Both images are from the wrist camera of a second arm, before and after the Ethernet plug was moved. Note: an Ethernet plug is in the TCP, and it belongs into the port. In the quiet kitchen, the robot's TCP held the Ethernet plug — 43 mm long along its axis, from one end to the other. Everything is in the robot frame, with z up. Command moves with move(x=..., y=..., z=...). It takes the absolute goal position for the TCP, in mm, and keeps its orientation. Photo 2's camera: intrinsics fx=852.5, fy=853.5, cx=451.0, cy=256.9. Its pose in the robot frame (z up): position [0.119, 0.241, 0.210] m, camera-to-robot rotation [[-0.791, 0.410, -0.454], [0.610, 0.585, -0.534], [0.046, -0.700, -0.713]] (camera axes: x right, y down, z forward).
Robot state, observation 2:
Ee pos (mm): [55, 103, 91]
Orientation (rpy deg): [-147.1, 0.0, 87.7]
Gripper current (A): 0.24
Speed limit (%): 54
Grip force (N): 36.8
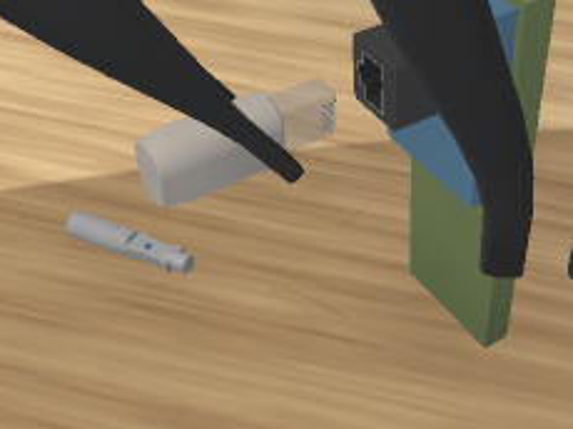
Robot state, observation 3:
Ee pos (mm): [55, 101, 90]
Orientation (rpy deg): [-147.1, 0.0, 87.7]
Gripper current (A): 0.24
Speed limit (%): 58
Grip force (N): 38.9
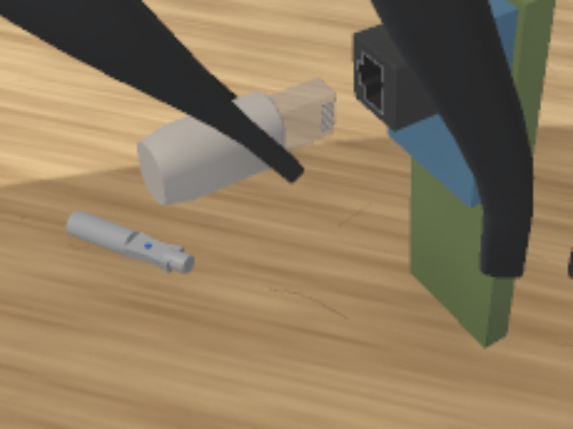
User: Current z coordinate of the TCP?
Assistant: 90
